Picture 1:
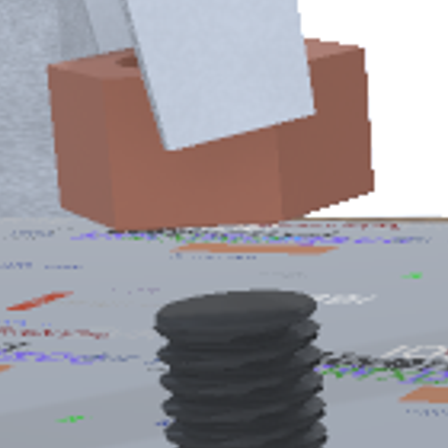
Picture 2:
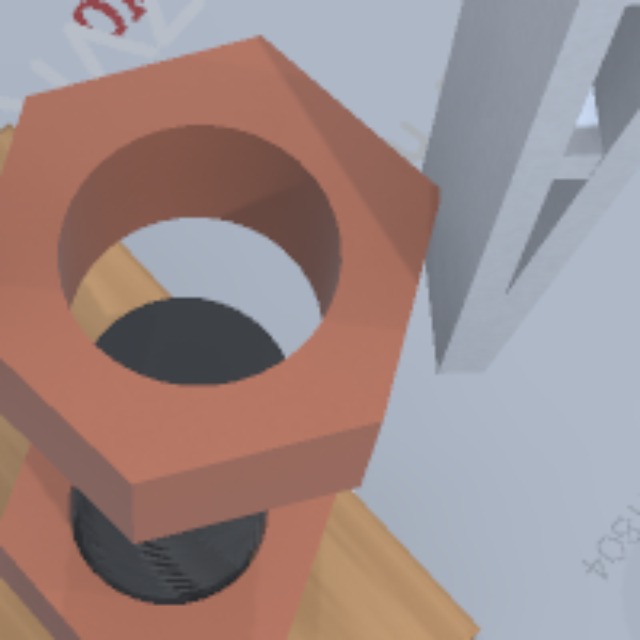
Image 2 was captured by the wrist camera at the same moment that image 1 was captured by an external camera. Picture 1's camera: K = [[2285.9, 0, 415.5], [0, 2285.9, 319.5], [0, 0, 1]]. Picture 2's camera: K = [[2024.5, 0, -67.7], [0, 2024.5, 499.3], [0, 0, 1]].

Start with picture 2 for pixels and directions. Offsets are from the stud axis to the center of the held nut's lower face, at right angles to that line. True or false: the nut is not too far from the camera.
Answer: False
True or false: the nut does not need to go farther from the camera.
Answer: True
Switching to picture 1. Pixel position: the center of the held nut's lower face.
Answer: [217, 201]
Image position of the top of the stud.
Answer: [235, 304]
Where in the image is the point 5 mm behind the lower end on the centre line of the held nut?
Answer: [213, 158]
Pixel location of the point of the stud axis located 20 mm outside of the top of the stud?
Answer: [221, 136]
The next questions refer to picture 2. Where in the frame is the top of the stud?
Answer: [186, 396]
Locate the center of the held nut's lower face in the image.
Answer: [194, 334]
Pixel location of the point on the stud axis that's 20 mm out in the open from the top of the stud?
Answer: [199, 314]
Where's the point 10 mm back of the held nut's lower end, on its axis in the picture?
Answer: [196, 288]
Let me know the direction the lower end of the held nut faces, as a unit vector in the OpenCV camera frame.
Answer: [0.10, 0.28, 0.96]
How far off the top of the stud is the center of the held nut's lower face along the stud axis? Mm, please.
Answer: 12.5 mm
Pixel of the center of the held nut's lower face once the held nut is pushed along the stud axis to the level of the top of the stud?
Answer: [186, 384]
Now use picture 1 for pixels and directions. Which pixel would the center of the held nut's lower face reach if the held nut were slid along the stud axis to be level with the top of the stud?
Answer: [226, 305]
